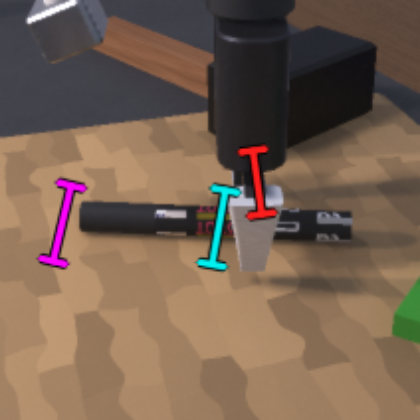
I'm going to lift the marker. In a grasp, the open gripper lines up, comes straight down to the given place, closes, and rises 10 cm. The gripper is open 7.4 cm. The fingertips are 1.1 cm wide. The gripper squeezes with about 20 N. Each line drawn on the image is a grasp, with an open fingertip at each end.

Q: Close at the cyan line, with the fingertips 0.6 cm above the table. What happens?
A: It's held firmly, and lifts cleanly.
